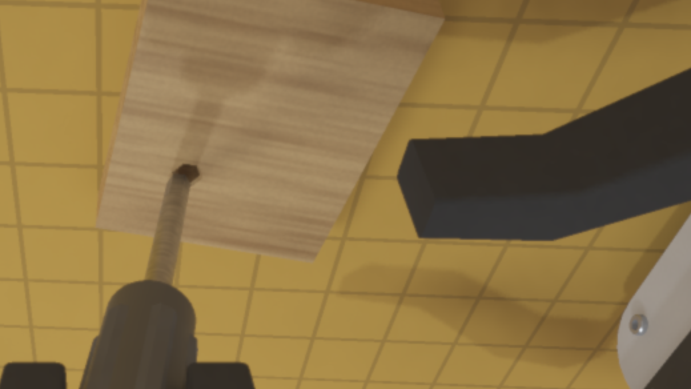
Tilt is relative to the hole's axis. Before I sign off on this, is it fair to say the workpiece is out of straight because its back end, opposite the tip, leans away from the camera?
No
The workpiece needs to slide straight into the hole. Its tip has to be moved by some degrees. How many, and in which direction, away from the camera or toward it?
17 degrees, toward the camera.
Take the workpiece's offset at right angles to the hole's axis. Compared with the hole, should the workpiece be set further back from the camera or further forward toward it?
Further forward
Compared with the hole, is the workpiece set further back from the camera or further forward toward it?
Further back
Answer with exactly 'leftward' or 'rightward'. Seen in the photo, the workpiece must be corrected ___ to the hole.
rightward
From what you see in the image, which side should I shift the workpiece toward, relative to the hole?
The right
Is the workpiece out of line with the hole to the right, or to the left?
left
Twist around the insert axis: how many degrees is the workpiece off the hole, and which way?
11°, counterclockwise
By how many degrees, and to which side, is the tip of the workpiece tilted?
5° to the right
